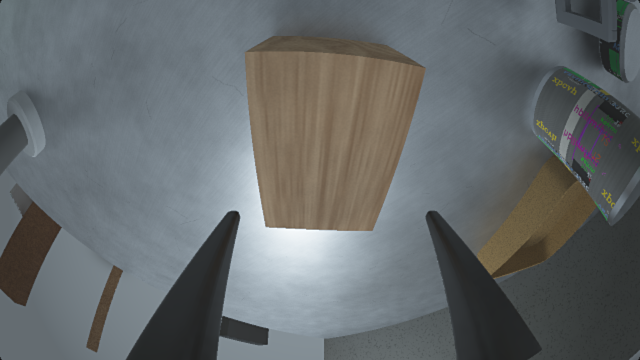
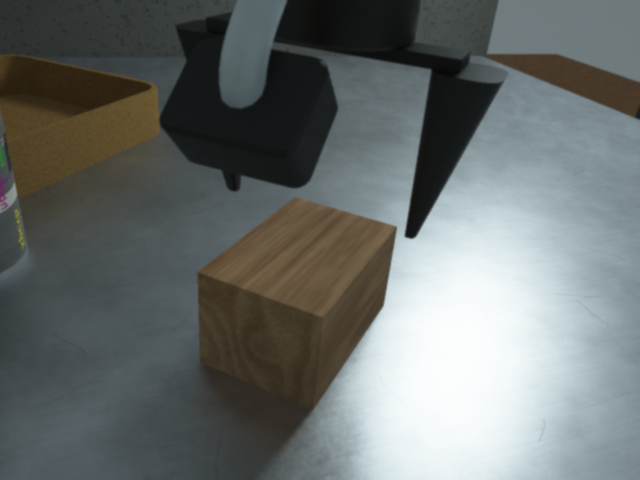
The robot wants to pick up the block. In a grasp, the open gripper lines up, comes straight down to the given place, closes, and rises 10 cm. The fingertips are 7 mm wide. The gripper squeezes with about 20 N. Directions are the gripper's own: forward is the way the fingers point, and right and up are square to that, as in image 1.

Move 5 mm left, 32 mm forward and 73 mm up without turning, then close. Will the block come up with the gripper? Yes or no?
Yes

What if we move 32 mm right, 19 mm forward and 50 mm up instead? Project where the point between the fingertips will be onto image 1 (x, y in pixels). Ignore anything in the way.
(412, 106)

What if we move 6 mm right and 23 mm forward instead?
(344, 184)

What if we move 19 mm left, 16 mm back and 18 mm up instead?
(292, 220)

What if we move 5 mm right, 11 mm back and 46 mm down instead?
(339, 276)

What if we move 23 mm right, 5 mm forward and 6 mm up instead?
(382, 199)

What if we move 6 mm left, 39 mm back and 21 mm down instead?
(324, 309)

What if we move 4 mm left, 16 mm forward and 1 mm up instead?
(326, 191)

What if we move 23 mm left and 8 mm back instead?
(286, 230)
